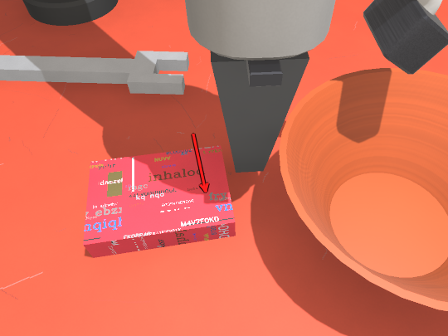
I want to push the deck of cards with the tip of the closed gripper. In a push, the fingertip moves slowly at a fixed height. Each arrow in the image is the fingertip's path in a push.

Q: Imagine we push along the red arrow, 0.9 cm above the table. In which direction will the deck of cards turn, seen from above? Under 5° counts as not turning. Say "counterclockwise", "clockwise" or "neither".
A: clockwise
